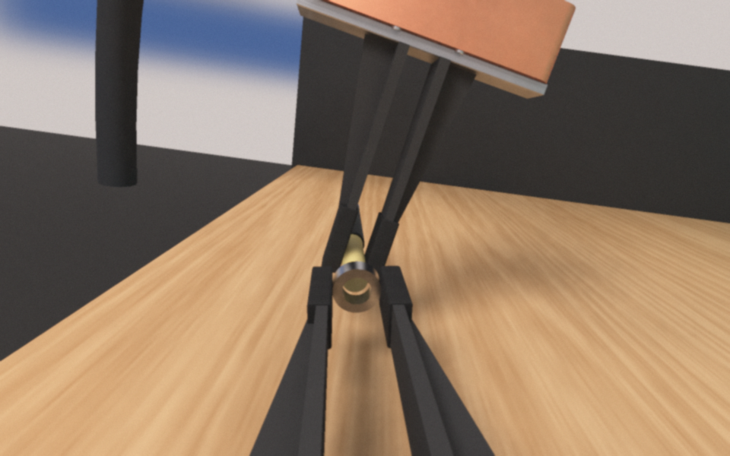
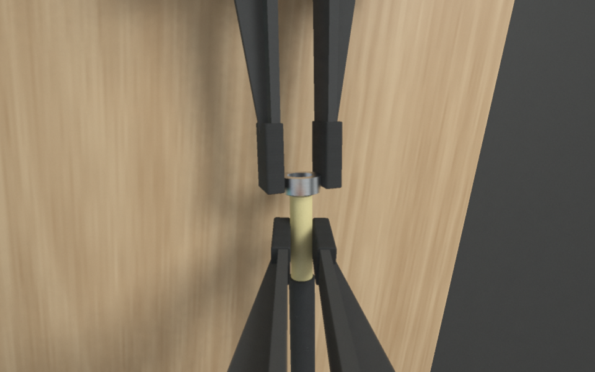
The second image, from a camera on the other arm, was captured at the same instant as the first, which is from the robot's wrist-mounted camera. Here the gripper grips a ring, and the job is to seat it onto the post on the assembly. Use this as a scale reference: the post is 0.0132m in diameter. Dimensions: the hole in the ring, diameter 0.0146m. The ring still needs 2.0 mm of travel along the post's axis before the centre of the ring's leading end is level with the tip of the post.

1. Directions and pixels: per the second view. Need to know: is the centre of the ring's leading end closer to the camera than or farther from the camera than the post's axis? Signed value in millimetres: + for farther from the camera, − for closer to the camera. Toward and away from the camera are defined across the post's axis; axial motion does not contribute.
-0.3
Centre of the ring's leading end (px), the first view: (356, 282)
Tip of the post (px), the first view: (355, 280)
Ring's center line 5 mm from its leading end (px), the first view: (356, 286)
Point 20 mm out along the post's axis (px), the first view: (356, 299)
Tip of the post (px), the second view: (300, 194)
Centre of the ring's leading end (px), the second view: (300, 191)
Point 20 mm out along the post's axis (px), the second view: (300, 160)
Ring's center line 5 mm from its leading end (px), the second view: (300, 182)
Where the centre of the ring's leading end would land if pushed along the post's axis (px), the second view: (300, 194)
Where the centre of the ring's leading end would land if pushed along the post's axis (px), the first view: (355, 280)
